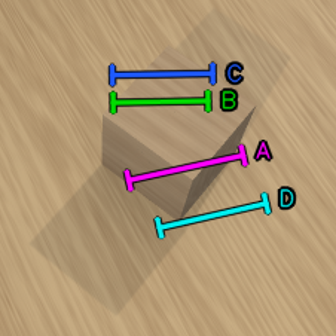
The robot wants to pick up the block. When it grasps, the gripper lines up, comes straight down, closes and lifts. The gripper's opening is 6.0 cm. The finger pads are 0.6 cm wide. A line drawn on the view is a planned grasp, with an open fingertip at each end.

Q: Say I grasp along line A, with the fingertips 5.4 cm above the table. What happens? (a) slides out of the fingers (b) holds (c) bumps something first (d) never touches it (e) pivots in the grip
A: a
